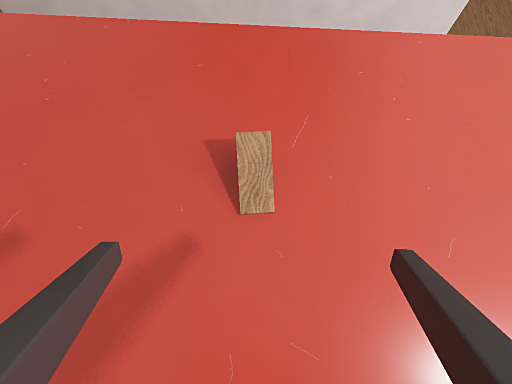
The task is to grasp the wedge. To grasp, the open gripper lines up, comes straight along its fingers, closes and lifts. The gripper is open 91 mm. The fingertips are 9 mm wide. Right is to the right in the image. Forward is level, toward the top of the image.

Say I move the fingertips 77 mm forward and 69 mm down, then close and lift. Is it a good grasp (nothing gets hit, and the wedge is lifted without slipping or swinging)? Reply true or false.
false

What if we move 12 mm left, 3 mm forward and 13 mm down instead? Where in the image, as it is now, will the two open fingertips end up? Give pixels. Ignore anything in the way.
[105, 251] and [345, 257]

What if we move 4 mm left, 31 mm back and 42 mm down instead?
[137, 346] and [353, 352]
